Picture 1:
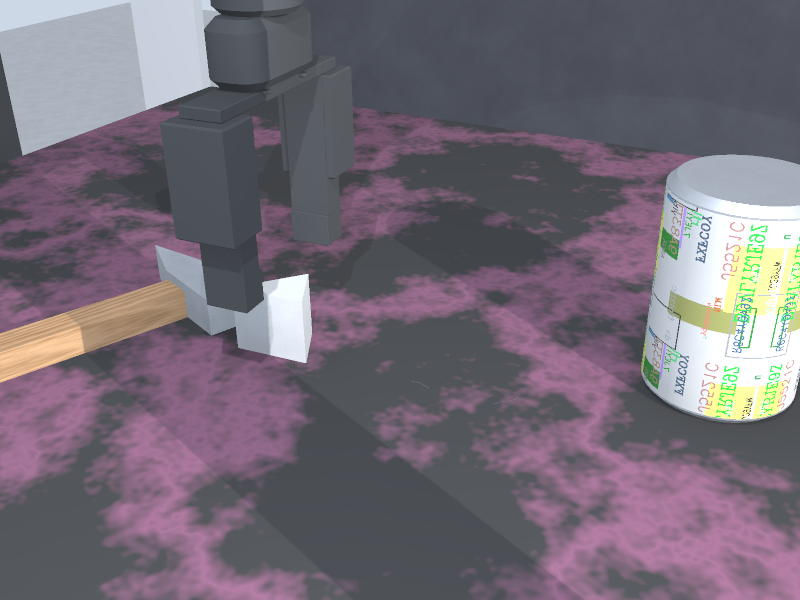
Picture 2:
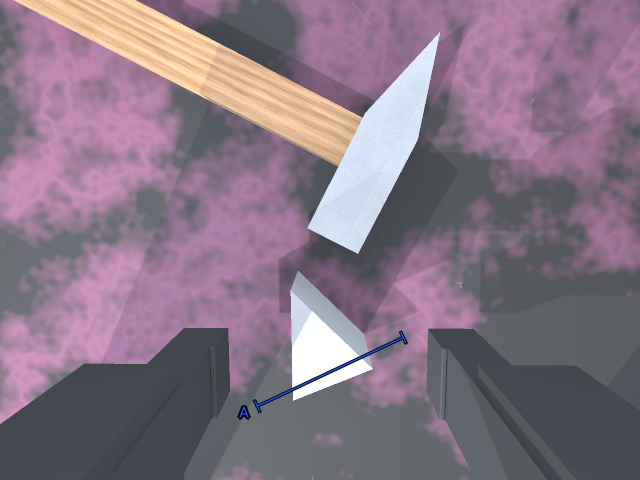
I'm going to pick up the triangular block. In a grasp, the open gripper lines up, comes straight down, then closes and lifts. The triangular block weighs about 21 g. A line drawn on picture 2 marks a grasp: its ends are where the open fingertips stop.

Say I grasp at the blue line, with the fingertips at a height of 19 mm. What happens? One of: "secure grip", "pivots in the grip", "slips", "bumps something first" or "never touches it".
secure grip
